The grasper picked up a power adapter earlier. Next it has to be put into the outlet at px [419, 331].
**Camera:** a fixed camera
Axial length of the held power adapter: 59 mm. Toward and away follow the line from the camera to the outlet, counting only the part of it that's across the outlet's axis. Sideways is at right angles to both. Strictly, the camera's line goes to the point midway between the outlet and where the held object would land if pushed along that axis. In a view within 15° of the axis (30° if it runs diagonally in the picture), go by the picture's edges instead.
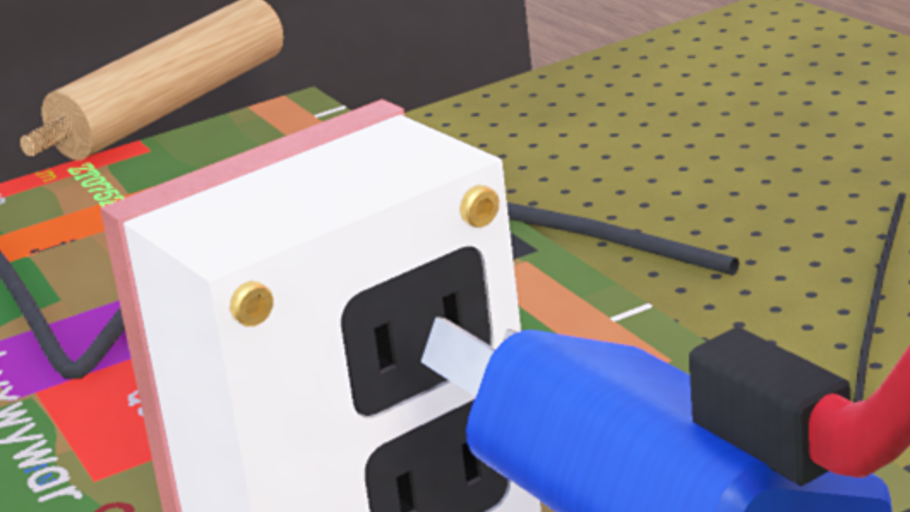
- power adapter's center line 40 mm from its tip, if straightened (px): (679, 471)
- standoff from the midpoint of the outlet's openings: 26.3 mm

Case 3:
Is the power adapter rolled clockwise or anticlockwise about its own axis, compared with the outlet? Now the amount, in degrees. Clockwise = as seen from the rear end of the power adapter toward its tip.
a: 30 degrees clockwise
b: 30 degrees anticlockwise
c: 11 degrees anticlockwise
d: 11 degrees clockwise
a

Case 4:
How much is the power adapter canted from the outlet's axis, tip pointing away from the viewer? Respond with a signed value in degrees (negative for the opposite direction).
0
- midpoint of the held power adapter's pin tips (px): (466, 344)
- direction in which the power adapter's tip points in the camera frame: [-0.51, -0.25, 0.83]

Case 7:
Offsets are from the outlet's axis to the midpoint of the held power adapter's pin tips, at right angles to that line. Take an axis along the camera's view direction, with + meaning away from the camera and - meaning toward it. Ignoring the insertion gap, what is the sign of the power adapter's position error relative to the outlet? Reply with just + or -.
-

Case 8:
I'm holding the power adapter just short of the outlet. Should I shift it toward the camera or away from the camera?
I should shift it away from the camera.
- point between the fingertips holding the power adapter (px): (721, 498)
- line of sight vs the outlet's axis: 43 degrees
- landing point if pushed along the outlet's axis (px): (357, 279)
